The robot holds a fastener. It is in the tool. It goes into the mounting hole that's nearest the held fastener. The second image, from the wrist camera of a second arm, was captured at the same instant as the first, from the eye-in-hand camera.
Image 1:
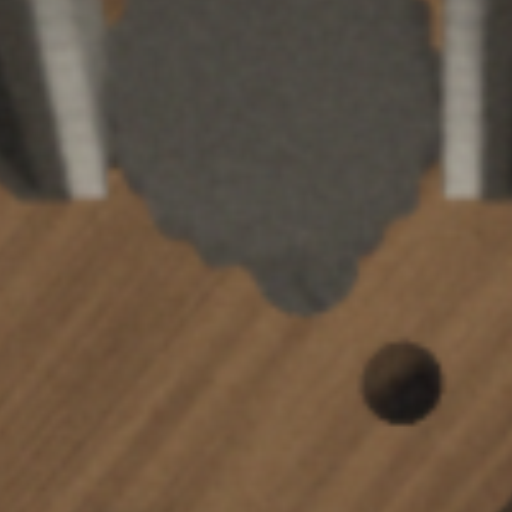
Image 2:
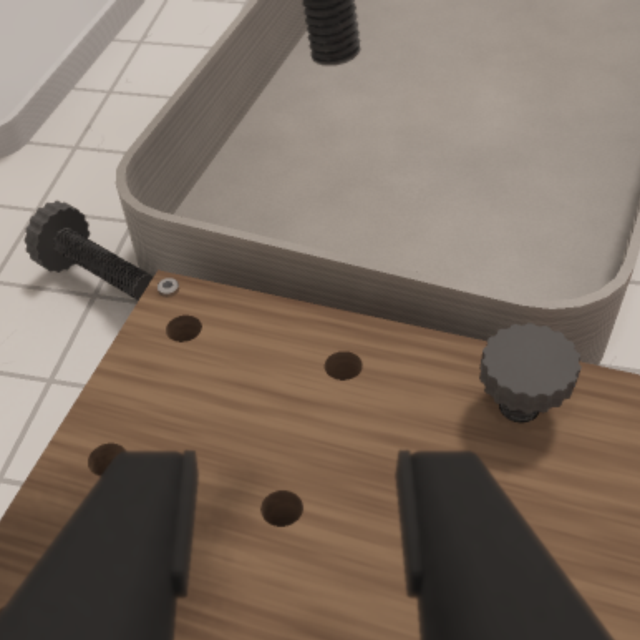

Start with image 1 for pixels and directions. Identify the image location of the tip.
[304, 263]
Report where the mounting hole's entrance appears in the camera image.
[402, 383]
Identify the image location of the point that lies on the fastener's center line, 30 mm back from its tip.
[280, 128]
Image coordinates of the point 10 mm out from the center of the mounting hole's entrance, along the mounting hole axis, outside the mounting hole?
[388, 369]
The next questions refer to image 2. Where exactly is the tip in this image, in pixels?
[336, 54]
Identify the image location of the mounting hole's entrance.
[343, 365]
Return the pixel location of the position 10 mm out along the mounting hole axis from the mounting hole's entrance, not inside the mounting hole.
[342, 334]
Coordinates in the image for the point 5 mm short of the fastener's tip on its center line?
[331, 21]
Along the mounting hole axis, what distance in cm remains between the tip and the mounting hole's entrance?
7.04 cm
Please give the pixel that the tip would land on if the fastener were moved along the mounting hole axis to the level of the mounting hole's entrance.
[343, 357]
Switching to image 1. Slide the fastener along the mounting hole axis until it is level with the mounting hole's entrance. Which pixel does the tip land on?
[423, 392]
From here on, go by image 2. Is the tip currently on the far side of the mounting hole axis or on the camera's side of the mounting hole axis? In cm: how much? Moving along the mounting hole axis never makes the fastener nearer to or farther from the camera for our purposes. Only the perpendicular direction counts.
far side, 0.25 cm
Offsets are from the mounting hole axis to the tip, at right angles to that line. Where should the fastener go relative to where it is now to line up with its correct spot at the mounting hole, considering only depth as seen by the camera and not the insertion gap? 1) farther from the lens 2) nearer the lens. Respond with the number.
2
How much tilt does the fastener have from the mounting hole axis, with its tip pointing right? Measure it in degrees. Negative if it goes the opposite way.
+6.7
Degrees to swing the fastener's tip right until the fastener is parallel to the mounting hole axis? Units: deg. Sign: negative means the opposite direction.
-6.7
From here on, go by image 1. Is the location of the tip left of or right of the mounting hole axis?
right
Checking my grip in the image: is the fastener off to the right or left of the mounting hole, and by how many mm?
Right, 2.3 mm
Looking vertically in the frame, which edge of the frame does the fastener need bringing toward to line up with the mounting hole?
The top edge
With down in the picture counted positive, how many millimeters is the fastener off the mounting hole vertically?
0.9 mm
